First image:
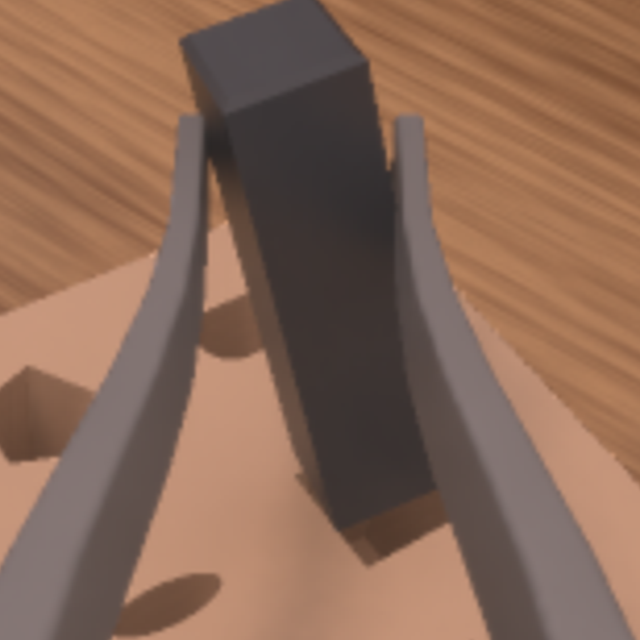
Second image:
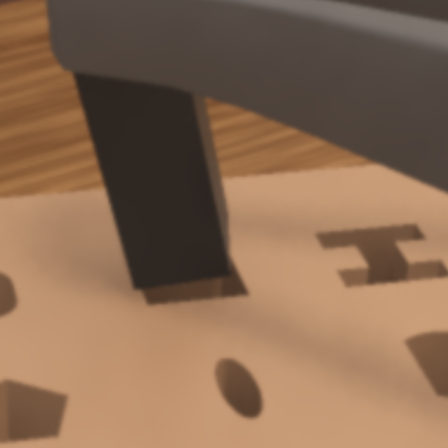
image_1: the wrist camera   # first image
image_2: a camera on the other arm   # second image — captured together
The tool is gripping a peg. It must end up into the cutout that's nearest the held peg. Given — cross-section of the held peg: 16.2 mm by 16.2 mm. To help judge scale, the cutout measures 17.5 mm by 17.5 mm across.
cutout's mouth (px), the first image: (381, 494)
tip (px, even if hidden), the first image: (370, 473)
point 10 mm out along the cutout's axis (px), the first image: (392, 453)
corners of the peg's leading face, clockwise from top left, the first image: (304, 458), (397, 420), (439, 487), (341, 528)
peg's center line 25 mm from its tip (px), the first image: (340, 346)
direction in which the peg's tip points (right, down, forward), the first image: [0.18, 0.83, 0.53]
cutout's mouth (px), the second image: (186, 273)
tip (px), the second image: (182, 253)
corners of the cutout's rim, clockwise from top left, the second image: (126, 253), (224, 243), (250, 295), (147, 305)
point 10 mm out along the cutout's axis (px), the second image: (188, 221)
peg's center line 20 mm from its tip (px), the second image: (159, 160)
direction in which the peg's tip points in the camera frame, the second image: [0.21, 0.59, 0.78]
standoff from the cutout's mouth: 5.0 mm
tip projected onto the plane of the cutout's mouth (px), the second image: (181, 279)
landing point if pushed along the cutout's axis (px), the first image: (365, 492)
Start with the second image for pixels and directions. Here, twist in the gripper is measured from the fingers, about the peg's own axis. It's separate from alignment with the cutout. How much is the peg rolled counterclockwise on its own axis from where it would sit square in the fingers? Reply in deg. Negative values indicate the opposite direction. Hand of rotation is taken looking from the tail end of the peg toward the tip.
21
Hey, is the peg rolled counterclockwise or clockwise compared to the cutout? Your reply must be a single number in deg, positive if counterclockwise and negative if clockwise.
-13
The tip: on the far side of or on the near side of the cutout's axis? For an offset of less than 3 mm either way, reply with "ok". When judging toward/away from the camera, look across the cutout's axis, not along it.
ok
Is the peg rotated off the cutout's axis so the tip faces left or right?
right
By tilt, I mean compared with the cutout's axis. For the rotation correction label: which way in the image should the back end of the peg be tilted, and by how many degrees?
Right, 12°
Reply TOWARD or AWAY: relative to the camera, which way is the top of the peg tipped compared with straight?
TOWARD
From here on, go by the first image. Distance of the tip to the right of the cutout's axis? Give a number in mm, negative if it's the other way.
-2.2
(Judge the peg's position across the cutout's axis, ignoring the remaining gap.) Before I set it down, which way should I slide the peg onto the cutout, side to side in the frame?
Right
